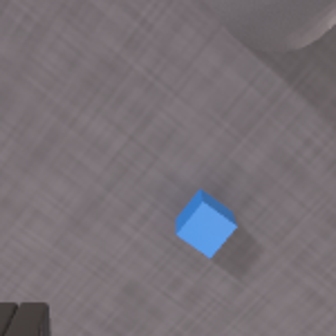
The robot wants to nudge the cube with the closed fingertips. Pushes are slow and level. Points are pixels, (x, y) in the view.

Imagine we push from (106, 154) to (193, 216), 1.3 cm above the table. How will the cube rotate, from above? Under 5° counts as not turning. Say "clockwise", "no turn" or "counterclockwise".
no turn
